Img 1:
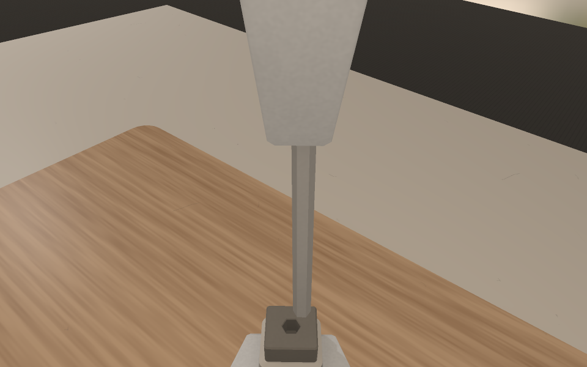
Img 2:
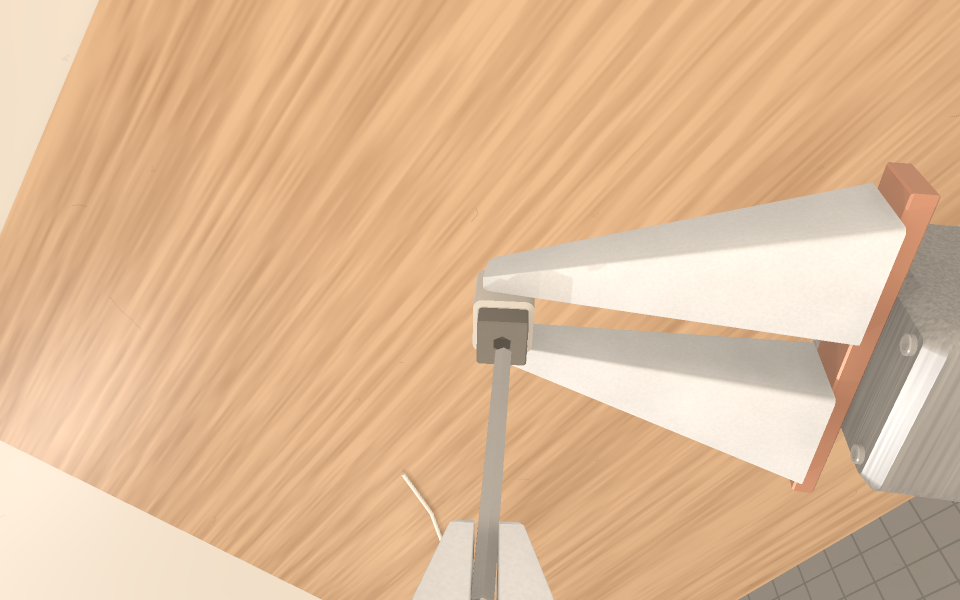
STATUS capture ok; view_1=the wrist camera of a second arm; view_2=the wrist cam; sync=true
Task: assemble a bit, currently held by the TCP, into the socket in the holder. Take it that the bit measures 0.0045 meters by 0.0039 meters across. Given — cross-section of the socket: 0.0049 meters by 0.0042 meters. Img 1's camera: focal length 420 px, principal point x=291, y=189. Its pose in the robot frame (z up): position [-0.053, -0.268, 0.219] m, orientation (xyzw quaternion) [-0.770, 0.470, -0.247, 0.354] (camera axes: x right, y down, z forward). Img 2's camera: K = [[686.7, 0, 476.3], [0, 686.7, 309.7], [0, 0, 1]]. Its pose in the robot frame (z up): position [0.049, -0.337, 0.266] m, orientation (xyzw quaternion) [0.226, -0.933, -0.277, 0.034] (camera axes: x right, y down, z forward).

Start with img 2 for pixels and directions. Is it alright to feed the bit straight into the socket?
No. Twist the bit 4° counterclockwise, as seen from its rear end. Move the bit 2.6 mm farther from the camera. Then slide it straight in.
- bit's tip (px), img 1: x=301, y=311
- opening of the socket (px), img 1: x=291, y=326
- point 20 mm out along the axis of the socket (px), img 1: x=291, y=276
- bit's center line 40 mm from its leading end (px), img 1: x=303, y=184
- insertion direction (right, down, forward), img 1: [-0.01, 0.78, 0.63]
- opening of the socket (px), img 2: x=502, y=344
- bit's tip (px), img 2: x=503, y=353
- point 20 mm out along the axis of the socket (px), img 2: x=499, y=396
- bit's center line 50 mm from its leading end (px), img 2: x=488, y=521
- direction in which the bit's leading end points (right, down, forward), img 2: [0.08, -0.58, 0.81]
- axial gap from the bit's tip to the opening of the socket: 7.1 mm
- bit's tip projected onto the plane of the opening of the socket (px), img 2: x=503, y=336
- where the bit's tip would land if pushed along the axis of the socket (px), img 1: x=301, y=327
